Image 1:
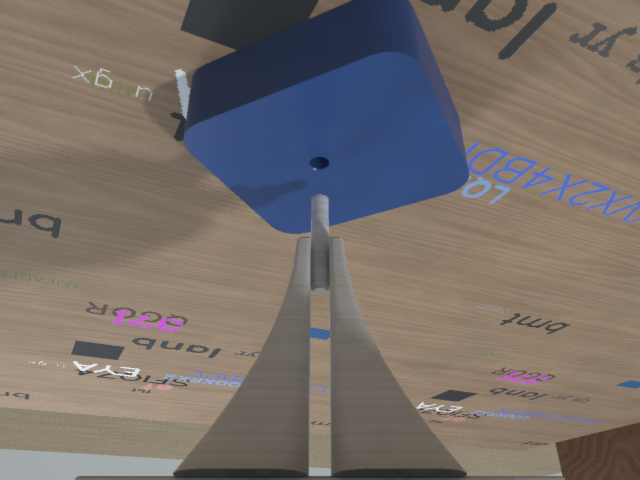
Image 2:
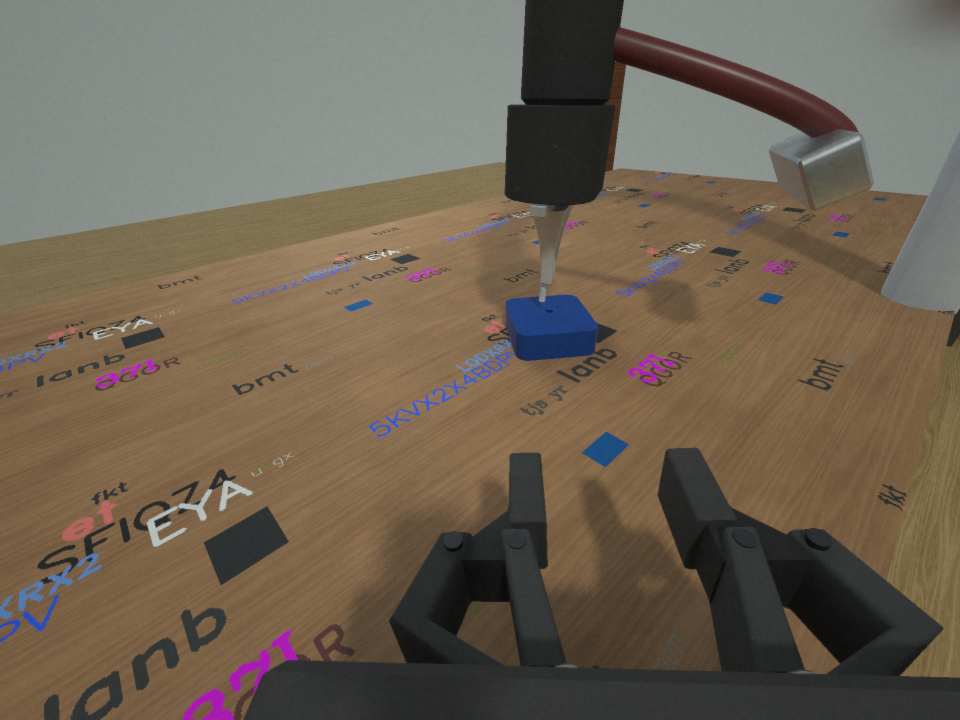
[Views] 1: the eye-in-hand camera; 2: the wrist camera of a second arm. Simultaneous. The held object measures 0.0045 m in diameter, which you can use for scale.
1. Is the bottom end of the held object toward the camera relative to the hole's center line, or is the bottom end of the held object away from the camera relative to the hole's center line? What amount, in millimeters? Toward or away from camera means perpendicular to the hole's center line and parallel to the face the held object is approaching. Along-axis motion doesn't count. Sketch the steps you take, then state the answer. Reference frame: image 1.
Image 1: tip at (320, 197), hole at (319, 163)
Image 2: tip at (542, 301), hole at (549, 311)
Let g be the gap along the axis, d the offset away from image 1's camera, and s the offset to the right in image 1
s ≈ 0.0 mm
In image 1 it looks 8.8 mm out along the axis: 0.79 g + 0.62 d = 8.8
In image 2 it looks -5.6 mm across the axis (right is positive): -0.98 d - 0.18 s = -5.6
Solving: g = 6.7 mm, d = 5.7 mm
So: away, 5.7 mm
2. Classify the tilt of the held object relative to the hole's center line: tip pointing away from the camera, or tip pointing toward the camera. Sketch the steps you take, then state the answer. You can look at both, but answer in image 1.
If it were straight, the held object would be seen about 55° from end-on
It's seen about 53° from end-on
Its tail end leans 55 - 53 = 2° toward the camera, so its tip points away from the camera
So: away
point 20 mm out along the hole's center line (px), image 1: (320, 229)
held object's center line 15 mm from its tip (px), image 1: (320, 245)
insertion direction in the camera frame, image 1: [-0.02, -0.86, 0.50]
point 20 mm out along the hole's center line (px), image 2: (550, 285)
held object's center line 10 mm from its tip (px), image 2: (543, 288)
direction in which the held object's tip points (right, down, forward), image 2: [-0.01, 0.85, 0.53]
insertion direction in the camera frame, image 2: [0.03, 0.84, 0.54]
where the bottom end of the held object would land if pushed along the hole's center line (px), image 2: (541, 310)
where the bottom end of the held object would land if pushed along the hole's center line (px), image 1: (319, 176)
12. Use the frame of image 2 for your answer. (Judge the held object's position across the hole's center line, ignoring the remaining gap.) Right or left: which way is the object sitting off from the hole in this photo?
left
